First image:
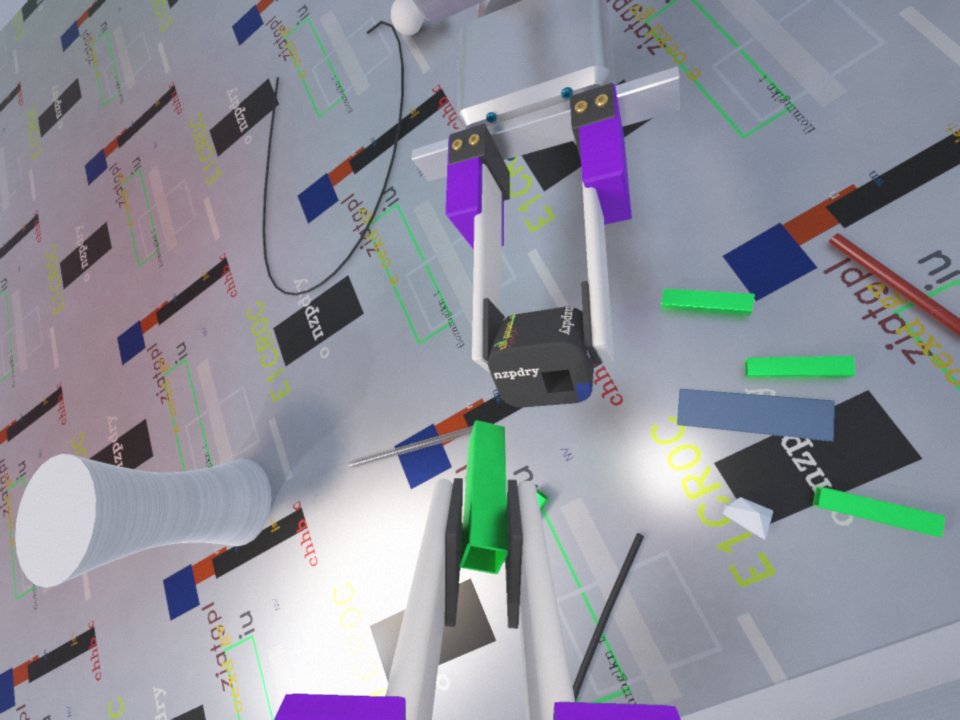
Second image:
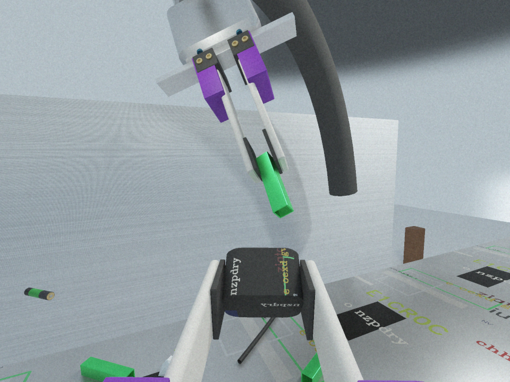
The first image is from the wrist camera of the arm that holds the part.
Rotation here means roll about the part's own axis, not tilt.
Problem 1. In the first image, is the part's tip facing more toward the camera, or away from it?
Away
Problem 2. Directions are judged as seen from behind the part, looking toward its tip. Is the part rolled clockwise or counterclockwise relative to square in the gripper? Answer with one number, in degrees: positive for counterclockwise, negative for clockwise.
-13
